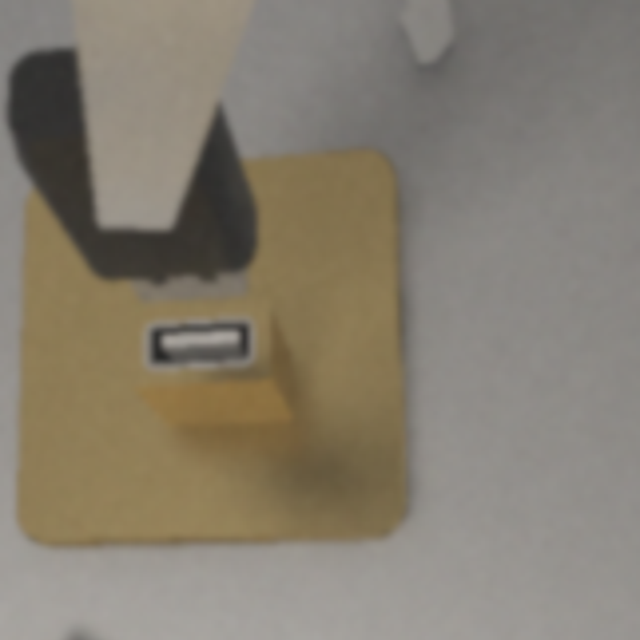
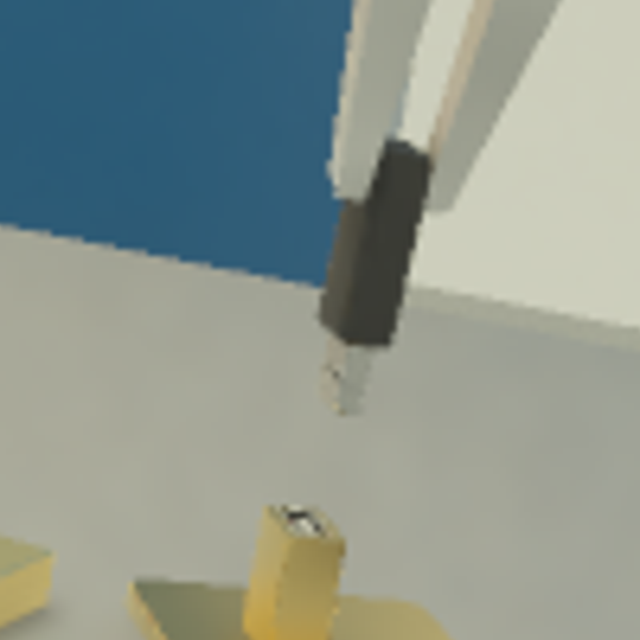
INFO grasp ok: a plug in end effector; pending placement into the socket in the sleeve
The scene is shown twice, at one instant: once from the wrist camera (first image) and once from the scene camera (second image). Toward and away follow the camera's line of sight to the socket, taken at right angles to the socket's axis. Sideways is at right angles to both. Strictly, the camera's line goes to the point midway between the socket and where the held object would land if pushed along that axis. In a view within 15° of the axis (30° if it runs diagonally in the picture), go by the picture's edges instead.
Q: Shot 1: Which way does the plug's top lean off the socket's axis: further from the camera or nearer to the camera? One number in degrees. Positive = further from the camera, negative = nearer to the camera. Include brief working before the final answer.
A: If it were straight, the plug would be seen about 22° from end-on
It's seen about 24° from end-on
Its top leans 24 - 22 = 2° further from the camera, so its tip points nearer to the camera
So: 2
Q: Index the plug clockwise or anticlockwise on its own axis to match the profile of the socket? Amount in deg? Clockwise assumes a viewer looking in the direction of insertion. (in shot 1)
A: Anticlockwise, 1°
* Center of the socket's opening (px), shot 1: (198, 343)
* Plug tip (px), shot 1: (194, 280)
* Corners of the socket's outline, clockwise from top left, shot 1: (149, 326), (249, 320), (250, 361), (148, 366)
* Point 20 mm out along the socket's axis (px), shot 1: (166, 293)
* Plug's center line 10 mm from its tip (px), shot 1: (176, 245)
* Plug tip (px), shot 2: (336, 406)
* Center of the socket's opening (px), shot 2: (304, 522)
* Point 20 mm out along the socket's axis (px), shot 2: (325, 406)
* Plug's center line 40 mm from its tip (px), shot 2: (392, 165)
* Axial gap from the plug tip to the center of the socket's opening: 21.1 mm
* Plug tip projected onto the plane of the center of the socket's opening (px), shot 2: (314, 529)
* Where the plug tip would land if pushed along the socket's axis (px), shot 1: (226, 335)
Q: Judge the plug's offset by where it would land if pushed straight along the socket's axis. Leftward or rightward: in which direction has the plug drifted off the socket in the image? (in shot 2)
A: Rightward
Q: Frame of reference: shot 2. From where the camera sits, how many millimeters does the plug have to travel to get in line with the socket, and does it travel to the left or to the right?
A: 1.8 mm, to the left
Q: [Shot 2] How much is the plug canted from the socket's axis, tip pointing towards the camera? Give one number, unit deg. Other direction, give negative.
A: 1
